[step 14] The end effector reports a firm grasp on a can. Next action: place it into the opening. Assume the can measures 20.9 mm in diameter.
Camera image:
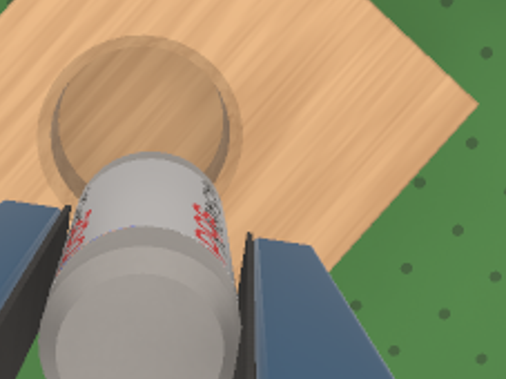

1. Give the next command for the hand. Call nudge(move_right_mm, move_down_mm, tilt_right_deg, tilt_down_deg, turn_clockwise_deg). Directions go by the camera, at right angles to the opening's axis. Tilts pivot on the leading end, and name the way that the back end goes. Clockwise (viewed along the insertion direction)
nudge(-1.4, -8.0, 2, -5, 0)
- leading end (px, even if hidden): [150, 217]
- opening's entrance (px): [141, 137]
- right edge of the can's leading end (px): [209, 216]
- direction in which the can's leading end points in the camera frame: [-0.08, -0.16, 0.98]
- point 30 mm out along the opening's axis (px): [139, 181]
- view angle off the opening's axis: 11°
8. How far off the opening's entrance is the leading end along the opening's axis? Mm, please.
Hard to tell from nearly end-on: roughly 8 to 24 mm. A side view would settle it.
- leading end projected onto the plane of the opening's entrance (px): [150, 185]
